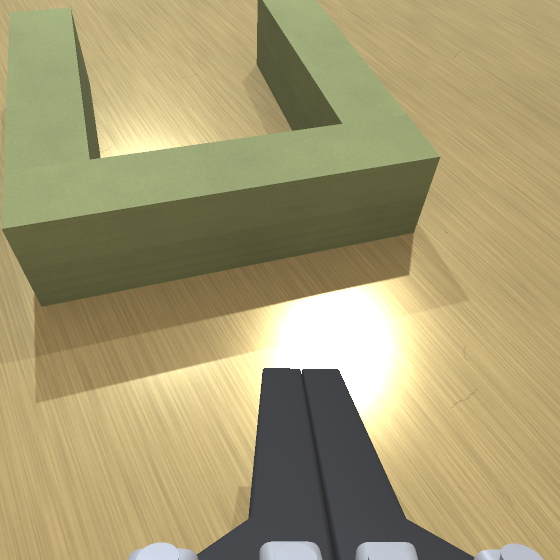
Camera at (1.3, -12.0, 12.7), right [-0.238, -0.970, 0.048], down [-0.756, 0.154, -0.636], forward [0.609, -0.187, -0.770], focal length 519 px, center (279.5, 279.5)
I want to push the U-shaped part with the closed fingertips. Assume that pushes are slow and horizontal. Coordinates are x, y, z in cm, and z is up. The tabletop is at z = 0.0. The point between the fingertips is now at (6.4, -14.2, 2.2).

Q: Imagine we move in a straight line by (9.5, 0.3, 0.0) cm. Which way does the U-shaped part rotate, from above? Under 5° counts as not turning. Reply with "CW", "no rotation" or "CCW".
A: no rotation
